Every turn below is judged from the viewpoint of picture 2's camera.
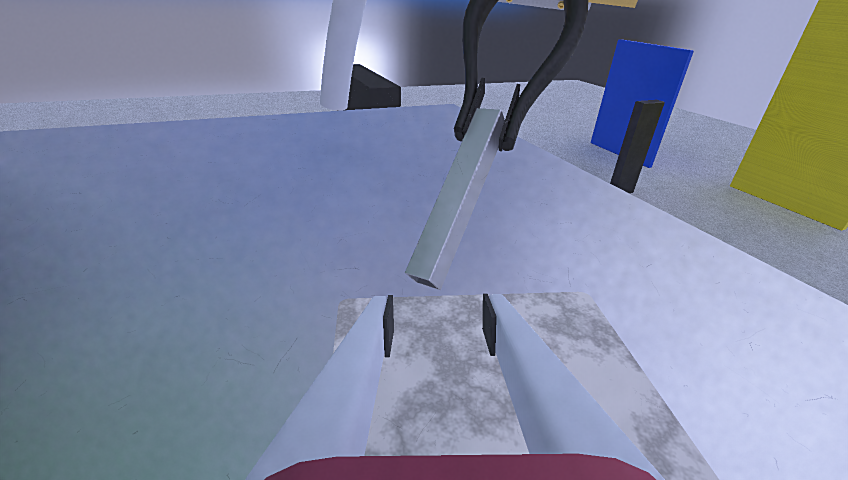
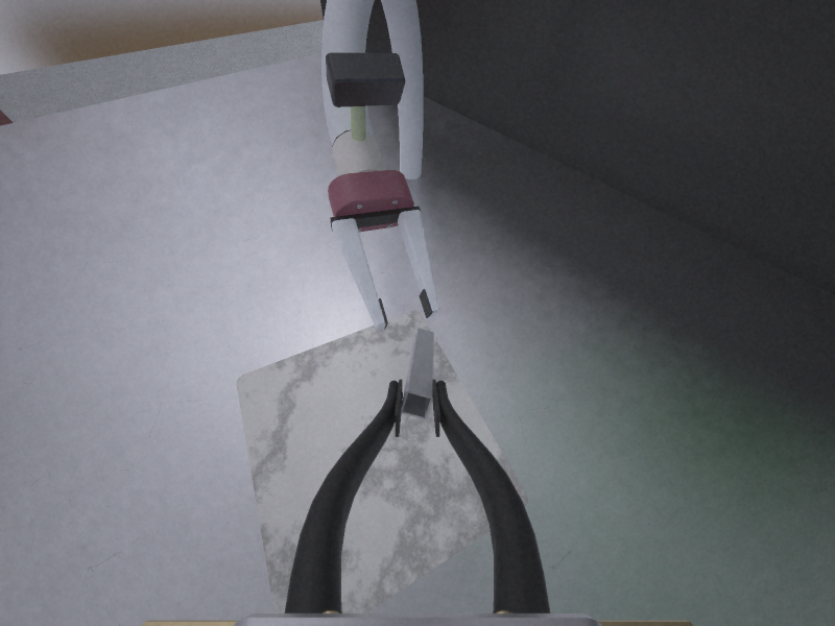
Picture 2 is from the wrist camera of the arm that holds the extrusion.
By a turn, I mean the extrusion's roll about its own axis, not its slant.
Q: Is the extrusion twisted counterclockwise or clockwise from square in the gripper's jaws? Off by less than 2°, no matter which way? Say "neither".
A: clockwise

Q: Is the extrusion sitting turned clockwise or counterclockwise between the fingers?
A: clockwise
